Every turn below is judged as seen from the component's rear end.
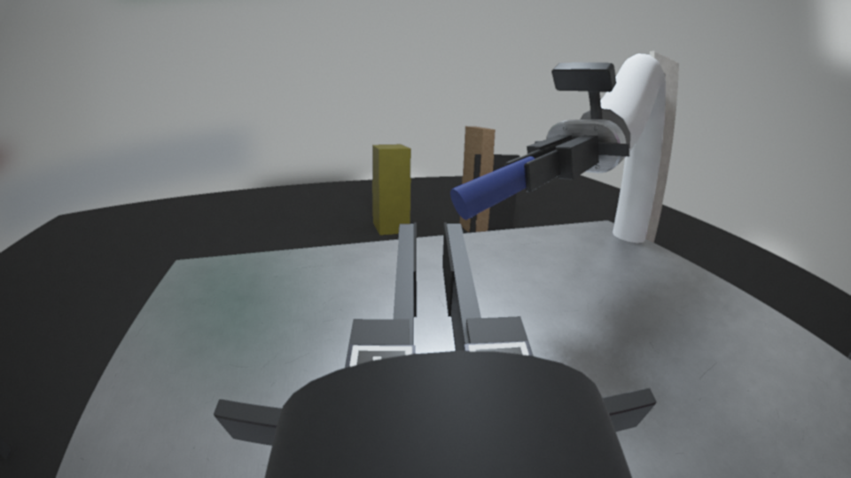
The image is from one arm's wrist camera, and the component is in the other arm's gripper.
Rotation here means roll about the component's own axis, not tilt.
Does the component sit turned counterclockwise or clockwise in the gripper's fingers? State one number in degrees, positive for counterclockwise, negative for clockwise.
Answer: -24.8
